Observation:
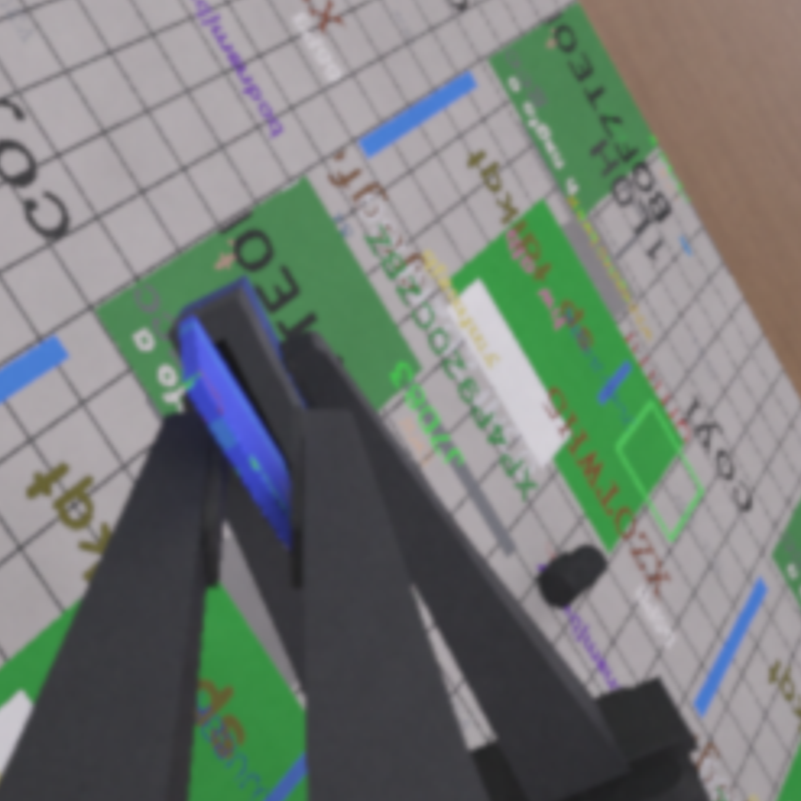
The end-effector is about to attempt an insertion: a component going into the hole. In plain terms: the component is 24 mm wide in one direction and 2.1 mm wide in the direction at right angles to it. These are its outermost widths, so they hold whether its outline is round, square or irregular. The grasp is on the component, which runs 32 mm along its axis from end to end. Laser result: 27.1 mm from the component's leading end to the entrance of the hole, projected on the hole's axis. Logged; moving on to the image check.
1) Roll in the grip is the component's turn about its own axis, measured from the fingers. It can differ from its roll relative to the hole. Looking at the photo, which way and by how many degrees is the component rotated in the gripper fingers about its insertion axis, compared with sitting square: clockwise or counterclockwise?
counterclockwise, 29.0°
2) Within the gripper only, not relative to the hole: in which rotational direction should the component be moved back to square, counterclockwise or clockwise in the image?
Clockwise
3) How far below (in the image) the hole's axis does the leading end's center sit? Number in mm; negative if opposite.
-9.0
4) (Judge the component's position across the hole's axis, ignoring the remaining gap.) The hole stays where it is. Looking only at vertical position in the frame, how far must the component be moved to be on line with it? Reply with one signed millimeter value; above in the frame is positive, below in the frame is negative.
-9.0 mm
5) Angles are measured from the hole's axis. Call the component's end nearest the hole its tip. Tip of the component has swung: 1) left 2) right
1
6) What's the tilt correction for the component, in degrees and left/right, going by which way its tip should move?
6.3° right
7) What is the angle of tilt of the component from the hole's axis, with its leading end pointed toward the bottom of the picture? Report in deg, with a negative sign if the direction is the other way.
-3.7
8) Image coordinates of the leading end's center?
(232, 392)
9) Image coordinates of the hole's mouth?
(252, 412)
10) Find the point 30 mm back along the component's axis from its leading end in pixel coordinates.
(247, 466)
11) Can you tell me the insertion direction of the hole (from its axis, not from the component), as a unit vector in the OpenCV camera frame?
[0.06, -0.25, 0.97]
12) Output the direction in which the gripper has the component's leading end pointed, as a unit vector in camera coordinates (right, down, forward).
[-0.05, -0.31, 0.95]
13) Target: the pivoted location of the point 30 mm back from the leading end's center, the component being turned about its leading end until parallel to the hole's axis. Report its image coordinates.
(218, 450)
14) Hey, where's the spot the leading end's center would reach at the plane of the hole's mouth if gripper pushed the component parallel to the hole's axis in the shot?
(241, 355)
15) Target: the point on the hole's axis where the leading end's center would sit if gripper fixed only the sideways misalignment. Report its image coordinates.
(244, 457)
